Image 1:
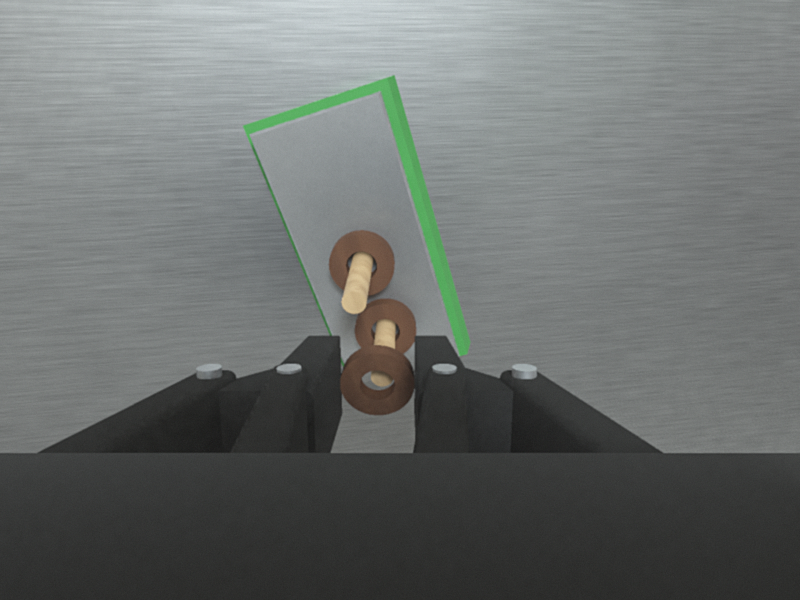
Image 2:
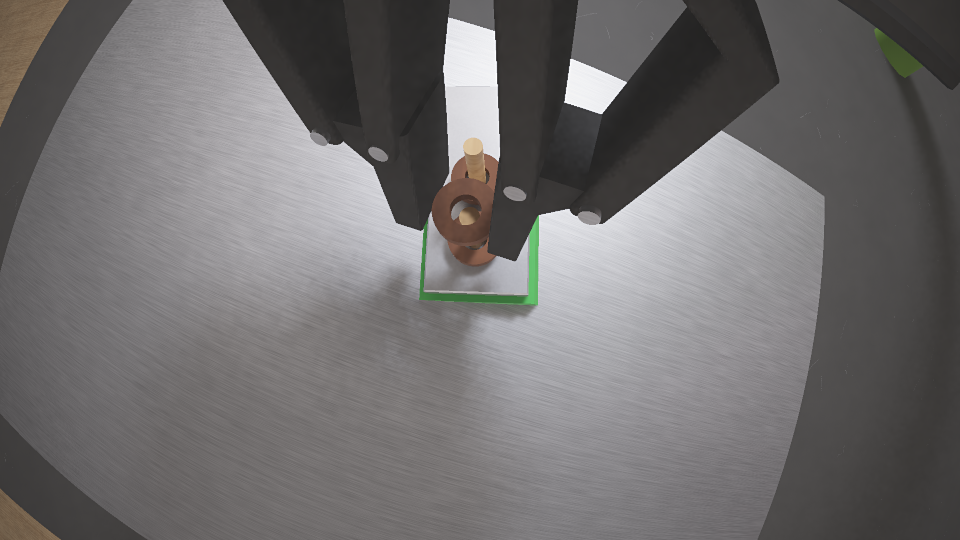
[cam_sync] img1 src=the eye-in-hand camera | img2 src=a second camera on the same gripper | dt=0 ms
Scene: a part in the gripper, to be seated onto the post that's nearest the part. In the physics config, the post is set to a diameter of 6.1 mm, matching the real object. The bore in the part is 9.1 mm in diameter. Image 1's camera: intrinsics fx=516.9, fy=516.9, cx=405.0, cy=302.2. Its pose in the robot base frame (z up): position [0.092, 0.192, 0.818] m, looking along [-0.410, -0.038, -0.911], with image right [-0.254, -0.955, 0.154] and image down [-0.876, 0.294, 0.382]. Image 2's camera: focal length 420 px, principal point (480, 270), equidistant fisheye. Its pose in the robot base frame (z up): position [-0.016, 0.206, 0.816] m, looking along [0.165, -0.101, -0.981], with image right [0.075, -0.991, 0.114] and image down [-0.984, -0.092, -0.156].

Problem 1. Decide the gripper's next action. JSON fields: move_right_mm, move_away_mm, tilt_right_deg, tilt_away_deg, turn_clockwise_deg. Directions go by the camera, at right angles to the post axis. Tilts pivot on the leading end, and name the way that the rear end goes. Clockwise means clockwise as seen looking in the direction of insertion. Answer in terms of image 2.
{"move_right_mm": 0.6, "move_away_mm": -1.0, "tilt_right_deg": 0, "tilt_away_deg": 0, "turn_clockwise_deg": 0}
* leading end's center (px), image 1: (378, 375)
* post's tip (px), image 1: (382, 376)
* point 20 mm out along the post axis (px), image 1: (378, 424)
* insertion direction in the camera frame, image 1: [0.00, -0.43, 0.90]
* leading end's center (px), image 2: (466, 214)
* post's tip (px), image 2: (469, 216)
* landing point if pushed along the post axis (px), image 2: (466, 214)
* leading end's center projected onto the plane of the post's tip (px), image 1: (378, 375)
